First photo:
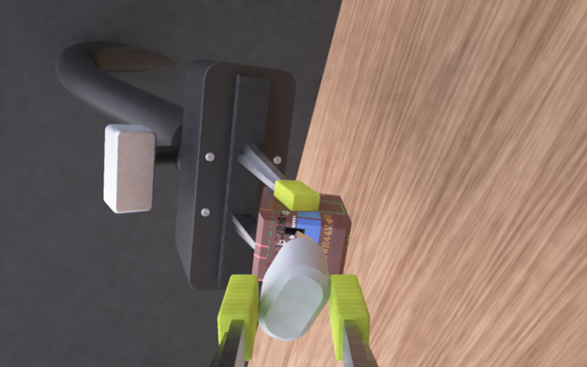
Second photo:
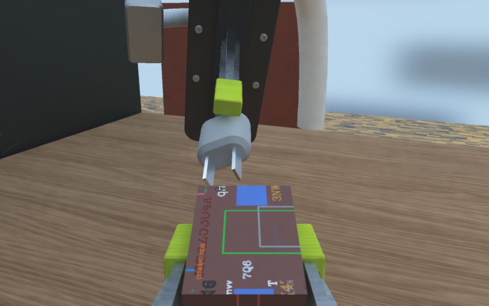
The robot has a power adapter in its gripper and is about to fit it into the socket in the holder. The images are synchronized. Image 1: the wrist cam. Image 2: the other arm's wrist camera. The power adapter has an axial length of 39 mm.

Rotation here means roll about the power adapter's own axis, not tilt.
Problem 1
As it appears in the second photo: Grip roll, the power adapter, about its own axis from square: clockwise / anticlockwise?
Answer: Anticlockwise
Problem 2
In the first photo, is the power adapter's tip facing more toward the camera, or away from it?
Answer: Away
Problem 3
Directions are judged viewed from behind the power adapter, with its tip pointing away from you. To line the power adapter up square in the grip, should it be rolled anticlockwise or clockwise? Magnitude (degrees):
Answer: Anticlockwise, 30 degrees
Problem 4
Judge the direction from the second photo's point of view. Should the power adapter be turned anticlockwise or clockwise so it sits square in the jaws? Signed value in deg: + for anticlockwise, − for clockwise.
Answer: -30
